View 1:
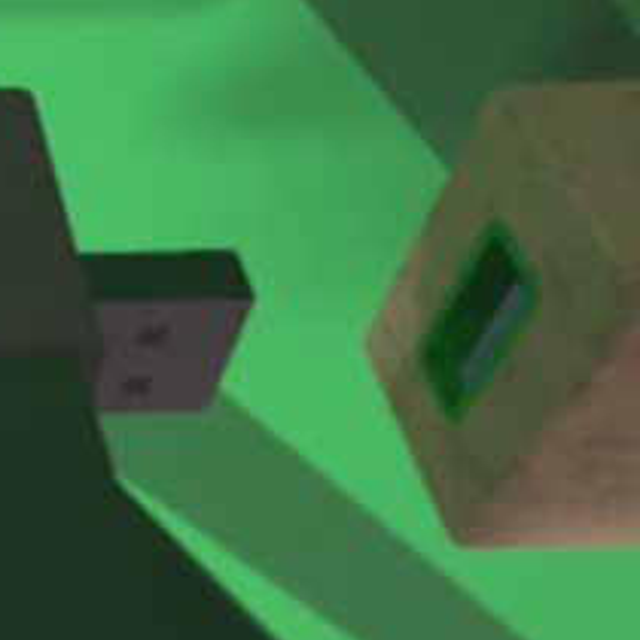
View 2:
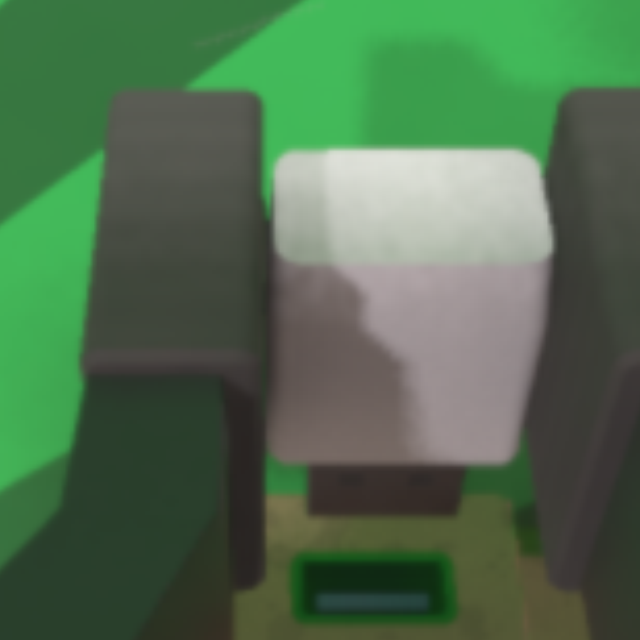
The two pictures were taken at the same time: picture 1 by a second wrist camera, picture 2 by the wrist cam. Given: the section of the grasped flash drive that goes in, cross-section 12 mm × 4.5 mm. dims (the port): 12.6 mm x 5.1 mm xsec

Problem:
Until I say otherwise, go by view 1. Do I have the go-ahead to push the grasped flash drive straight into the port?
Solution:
Yes. It's lined up and straight, so guide it straight in.
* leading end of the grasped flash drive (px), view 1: [223, 332]
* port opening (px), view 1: [473, 325]
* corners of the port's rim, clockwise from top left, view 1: [496, 230], [531, 291], [451, 414], [422, 355]
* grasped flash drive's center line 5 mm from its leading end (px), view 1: [146, 334]
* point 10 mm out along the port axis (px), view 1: [316, 329]
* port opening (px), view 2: [373, 587]
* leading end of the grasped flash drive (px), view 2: [380, 492]
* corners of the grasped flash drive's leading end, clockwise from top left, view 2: [304, 468], [453, 468], [458, 518], [305, 518]
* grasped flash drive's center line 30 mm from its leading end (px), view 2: [405, 248]
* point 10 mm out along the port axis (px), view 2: [378, 530]
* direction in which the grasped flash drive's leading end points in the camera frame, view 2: [0.02, 0.68, 0.73]
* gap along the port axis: 1.59 cm
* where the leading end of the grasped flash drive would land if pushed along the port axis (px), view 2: [371, 586]
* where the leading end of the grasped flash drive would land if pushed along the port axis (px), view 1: [472, 325]
